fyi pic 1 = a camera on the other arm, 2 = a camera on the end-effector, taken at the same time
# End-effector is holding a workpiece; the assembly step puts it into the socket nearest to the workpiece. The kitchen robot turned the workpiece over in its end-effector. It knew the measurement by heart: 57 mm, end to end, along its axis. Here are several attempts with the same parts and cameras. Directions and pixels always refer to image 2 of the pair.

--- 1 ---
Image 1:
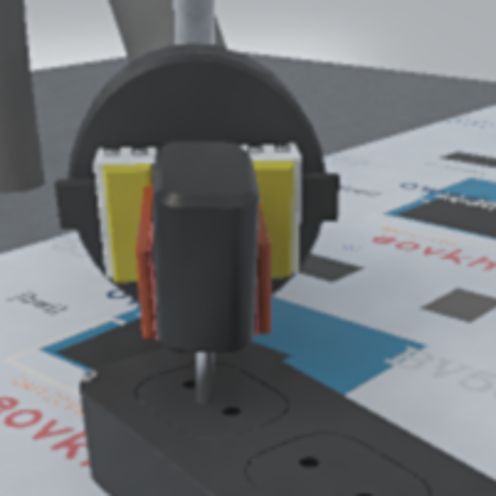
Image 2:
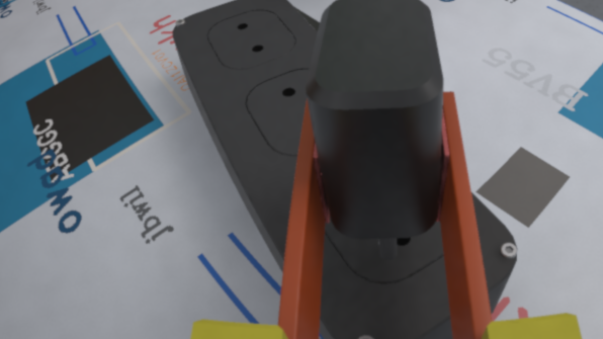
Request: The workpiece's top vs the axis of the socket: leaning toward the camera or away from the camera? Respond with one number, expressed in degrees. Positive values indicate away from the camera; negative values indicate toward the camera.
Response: 5
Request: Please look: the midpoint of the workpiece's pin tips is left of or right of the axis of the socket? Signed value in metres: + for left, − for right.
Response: -0.0016
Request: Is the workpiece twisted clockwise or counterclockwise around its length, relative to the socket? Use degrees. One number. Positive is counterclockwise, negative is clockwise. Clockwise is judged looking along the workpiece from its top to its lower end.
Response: -33
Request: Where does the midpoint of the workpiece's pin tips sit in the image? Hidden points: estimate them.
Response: [387, 224]
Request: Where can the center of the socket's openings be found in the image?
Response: [381, 213]

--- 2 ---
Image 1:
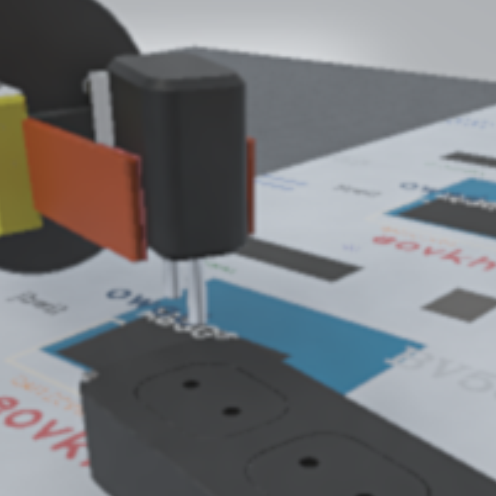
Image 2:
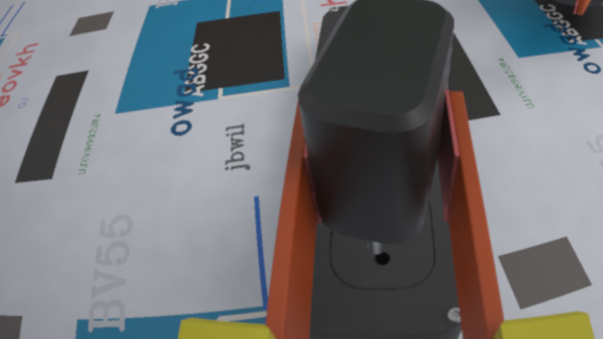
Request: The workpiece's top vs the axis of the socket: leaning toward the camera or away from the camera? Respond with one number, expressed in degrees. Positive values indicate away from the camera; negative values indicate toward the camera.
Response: 0
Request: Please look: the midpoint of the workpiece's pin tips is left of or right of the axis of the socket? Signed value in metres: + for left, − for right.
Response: -0.0010
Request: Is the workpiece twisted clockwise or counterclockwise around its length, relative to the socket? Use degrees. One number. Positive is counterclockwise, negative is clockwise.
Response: -14
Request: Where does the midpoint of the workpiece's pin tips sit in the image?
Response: [385, 217]
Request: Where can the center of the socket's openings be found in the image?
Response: [381, 232]

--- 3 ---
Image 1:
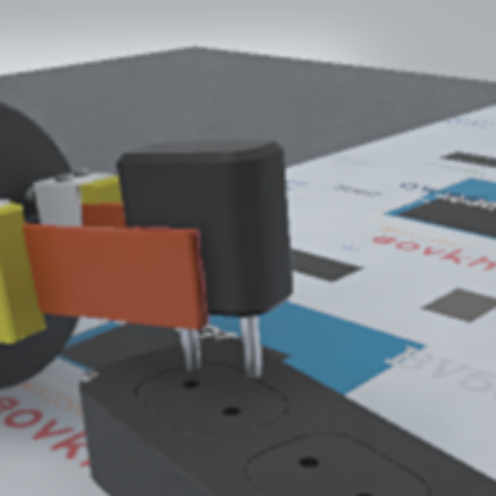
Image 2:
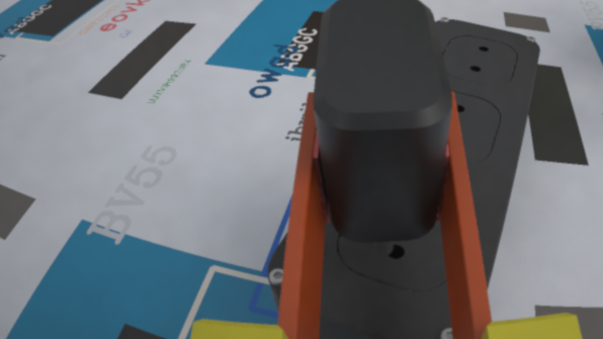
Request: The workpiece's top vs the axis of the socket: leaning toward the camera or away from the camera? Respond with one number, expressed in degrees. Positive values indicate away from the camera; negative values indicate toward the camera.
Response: -7
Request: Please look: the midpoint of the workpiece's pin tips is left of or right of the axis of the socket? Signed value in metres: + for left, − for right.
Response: 0.0069
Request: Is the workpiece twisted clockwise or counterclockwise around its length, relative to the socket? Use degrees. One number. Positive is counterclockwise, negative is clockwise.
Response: 24
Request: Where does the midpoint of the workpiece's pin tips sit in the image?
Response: [382, 218]
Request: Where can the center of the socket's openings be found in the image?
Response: [407, 226]

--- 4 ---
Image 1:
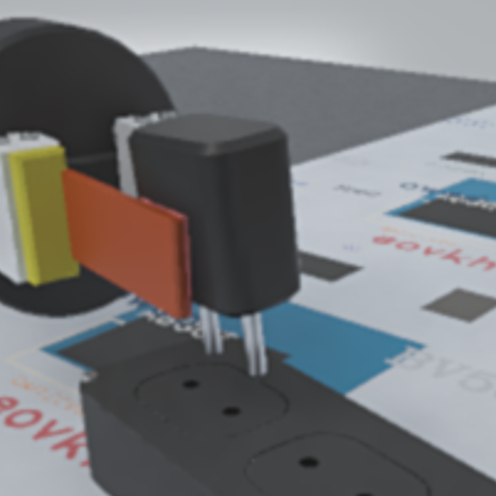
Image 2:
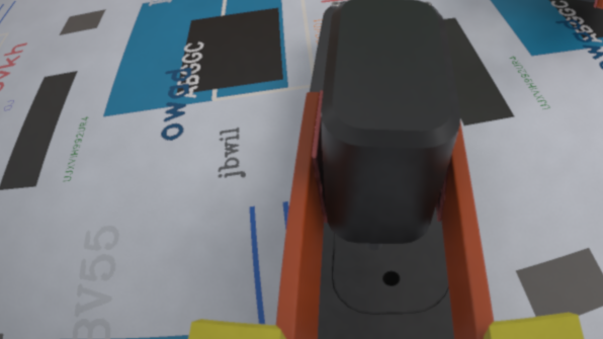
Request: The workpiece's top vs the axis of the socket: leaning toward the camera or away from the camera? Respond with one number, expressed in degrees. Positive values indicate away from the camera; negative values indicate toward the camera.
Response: -4
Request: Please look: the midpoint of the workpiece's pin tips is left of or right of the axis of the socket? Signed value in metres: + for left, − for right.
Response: 0.0042
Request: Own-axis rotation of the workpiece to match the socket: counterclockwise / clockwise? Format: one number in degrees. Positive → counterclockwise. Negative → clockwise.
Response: 0
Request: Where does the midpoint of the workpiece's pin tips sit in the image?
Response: [373, 212]
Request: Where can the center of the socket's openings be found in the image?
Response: [390, 248]

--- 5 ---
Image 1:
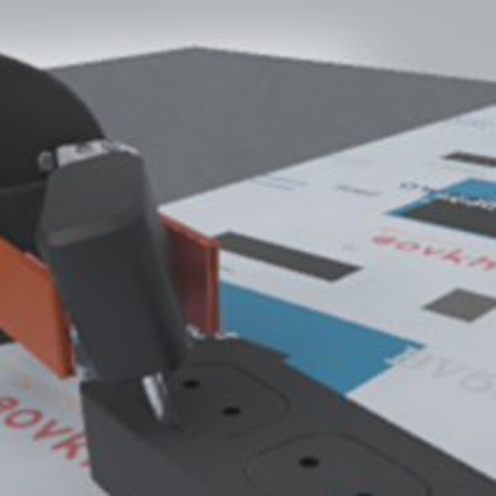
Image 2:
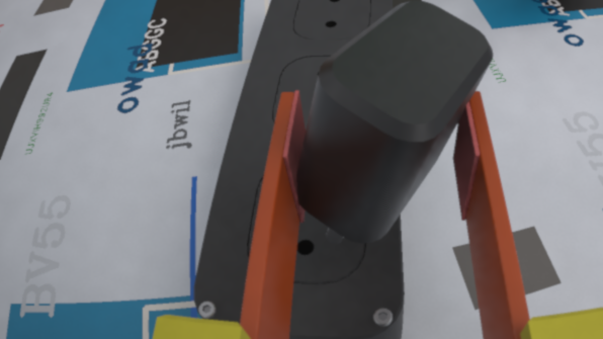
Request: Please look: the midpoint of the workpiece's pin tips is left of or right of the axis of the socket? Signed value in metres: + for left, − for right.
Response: -0.0124
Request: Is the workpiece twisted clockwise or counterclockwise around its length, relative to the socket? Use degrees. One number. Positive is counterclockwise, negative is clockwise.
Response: -31
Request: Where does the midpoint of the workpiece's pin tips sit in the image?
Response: [353, 213]
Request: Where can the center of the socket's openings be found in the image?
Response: [307, 217]
